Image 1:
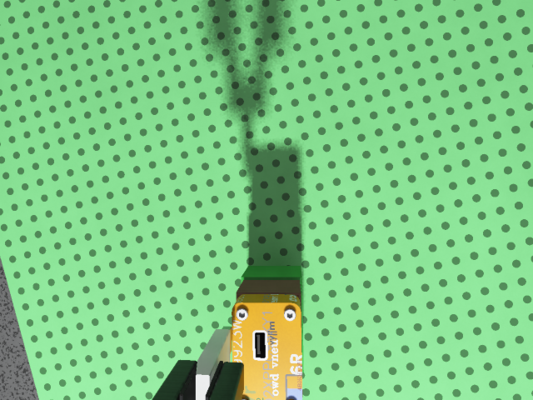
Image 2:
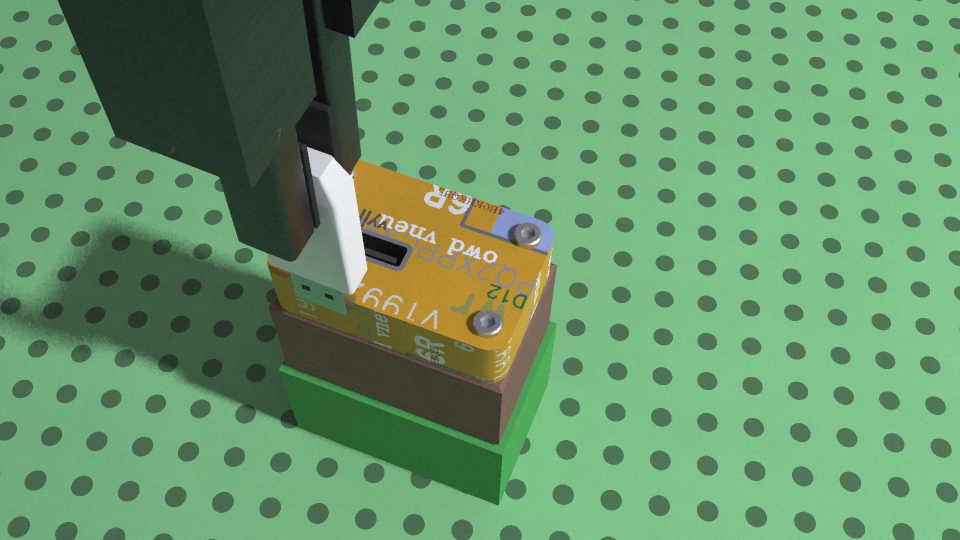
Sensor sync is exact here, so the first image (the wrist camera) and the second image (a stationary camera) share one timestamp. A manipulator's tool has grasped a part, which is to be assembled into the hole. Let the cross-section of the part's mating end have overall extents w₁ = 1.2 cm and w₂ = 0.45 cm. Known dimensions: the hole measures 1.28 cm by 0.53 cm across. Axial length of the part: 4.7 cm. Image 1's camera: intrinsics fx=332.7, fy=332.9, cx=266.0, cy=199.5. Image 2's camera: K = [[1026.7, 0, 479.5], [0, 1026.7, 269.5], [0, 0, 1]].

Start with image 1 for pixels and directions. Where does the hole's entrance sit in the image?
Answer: (260, 345)

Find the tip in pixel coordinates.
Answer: (227, 338)

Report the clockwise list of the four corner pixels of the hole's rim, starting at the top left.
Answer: (254, 332), (265, 332), (265, 358), (255, 357)

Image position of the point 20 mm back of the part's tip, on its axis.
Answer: (219, 356)

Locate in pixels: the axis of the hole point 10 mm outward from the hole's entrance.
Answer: (258, 354)

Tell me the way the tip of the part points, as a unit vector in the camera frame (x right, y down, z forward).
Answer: [0.07, 0.00, 1.00]

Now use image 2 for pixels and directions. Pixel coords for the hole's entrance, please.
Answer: (376, 248)

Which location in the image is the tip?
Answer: (326, 297)

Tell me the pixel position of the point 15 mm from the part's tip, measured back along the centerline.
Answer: (317, 258)

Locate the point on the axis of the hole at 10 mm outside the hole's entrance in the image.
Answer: (373, 222)

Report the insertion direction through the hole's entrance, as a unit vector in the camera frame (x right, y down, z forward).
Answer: [-0.01, 0.53, 0.85]

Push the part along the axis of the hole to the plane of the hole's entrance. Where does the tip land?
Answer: (327, 302)

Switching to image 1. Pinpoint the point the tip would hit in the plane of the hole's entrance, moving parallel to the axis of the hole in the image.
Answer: (228, 336)
